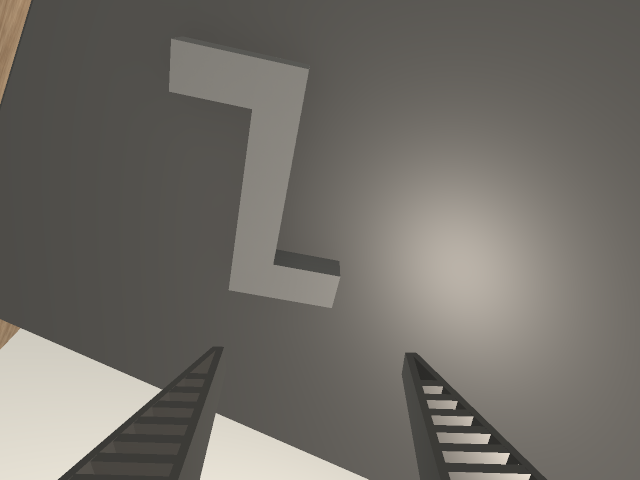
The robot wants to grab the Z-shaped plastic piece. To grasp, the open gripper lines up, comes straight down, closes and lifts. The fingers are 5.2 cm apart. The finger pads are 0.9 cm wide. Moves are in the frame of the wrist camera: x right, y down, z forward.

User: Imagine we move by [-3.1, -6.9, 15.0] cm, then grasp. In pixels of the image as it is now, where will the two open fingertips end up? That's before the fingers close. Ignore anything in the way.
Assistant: [227, 186] and [309, 189]

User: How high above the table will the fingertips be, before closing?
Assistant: 1.3 cm

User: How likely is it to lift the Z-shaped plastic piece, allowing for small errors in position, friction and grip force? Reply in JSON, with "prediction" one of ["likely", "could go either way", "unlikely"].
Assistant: {"prediction": "likely"}

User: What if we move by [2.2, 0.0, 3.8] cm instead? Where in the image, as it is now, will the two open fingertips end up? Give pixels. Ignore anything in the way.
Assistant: [305, 331] and [443, 335]

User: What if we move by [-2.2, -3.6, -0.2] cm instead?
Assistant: [145, 233] and [326, 239]

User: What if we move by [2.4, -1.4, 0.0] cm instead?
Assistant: [308, 309] and [486, 315]

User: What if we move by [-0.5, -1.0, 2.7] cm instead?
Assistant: [226, 310] and [373, 315]
